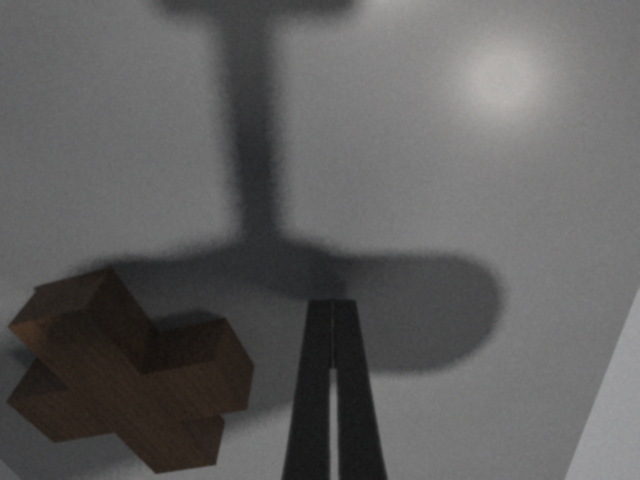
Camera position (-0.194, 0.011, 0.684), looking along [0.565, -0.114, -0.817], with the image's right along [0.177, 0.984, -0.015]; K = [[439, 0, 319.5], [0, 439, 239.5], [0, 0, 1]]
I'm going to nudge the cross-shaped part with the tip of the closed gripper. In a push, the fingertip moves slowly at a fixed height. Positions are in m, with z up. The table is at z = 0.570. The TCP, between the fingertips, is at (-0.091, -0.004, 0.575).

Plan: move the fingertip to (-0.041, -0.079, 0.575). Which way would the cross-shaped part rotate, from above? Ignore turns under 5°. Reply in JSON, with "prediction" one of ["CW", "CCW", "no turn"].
{"prediction": "CW"}

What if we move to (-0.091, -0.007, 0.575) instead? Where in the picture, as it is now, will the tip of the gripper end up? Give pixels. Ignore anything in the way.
(324, 307)
